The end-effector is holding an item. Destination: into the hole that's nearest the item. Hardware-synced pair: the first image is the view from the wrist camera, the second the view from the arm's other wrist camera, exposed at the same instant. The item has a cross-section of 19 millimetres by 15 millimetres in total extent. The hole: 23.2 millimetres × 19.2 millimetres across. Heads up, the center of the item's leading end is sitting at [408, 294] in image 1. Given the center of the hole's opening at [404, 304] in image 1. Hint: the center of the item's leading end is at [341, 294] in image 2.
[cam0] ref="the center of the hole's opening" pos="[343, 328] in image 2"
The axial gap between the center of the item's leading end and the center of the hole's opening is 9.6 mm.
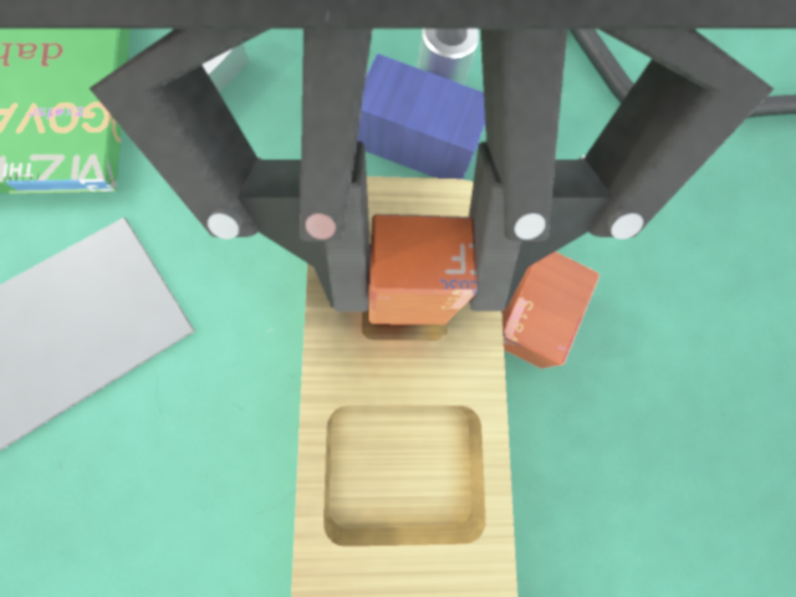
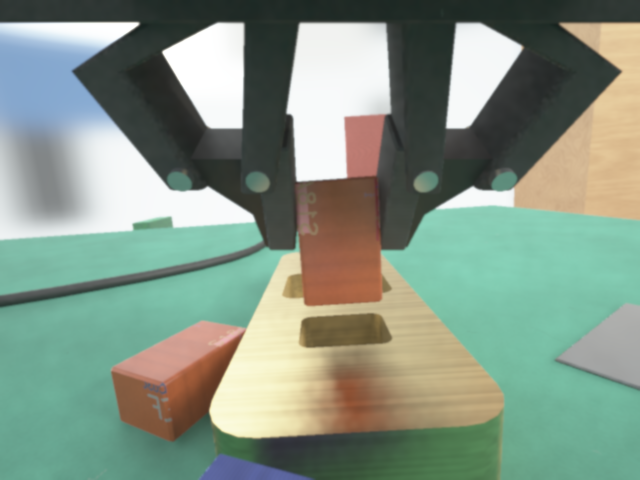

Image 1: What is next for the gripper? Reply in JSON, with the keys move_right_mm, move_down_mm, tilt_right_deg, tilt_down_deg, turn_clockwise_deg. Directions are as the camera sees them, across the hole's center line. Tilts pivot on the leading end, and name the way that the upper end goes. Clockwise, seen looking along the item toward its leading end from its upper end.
{"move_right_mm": -0.1, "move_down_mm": 0.4, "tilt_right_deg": 0, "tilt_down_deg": 0, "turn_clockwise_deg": 0}
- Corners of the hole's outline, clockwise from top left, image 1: [361, 269], [446, 271], [448, 340], [360, 339]
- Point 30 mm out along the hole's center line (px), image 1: [417, 270]
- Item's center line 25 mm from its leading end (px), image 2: [335, 198]
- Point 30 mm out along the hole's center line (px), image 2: [337, 216]
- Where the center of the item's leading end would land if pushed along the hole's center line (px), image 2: [343, 329]
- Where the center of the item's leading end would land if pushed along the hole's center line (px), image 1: [404, 303]
